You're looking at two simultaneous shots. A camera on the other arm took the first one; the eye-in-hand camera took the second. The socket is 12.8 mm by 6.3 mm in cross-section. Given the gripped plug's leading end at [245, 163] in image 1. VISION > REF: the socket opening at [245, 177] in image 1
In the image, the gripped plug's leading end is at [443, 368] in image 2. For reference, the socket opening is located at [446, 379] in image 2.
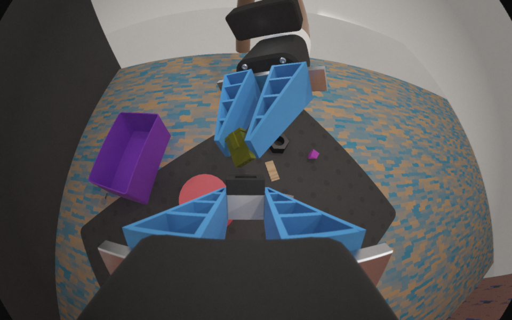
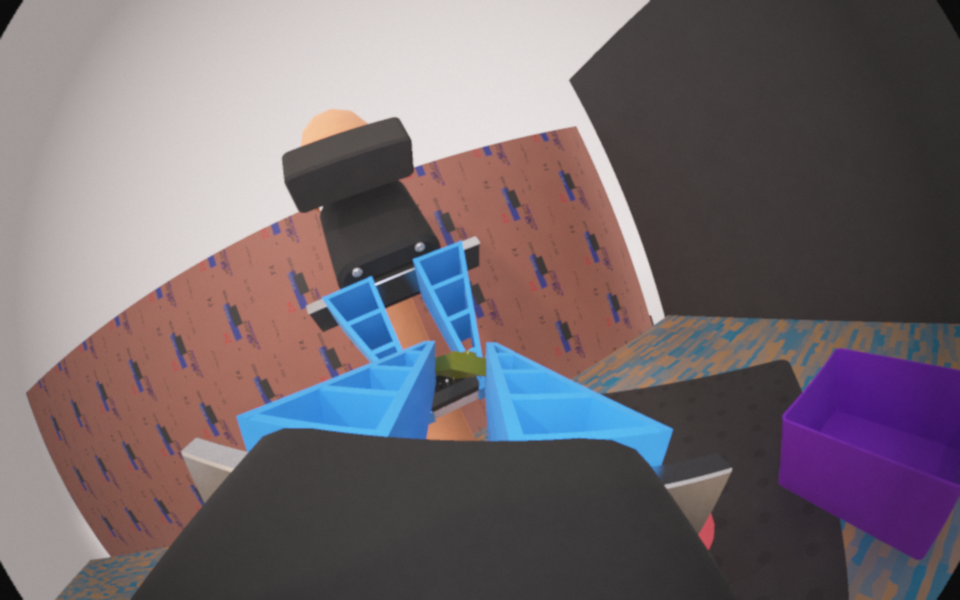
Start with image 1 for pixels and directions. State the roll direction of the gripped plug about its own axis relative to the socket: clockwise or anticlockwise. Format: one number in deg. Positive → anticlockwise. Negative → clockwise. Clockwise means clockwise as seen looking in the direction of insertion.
-31
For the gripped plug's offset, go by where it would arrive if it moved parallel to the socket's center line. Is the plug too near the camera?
Yes
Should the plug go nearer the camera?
No
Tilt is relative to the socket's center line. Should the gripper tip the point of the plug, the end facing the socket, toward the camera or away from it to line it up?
Away from it
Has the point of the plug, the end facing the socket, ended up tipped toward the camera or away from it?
Toward the camera
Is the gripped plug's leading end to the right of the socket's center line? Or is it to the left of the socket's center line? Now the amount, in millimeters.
0 mm
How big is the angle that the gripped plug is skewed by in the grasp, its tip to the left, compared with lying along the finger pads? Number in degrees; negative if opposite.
-31
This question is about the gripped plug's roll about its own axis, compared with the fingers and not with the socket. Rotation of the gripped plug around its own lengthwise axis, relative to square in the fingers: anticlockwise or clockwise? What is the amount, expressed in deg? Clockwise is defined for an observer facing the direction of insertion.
clockwise, 6°
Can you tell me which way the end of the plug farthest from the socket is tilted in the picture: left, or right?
Left
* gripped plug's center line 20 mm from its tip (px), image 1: [234, 134]
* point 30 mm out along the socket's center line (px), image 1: [245, 126]
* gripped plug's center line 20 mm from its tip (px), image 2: [471, 363]
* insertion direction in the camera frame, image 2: [-0.04, 0.50, 0.86]
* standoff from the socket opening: 9 mm
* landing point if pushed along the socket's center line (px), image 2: [444, 375]
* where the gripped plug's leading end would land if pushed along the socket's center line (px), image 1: [245, 177]
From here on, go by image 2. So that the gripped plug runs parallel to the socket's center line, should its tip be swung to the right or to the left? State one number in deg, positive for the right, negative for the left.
27
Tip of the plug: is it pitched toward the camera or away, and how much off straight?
Away, 19°
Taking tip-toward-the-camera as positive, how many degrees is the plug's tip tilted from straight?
-19 degrees
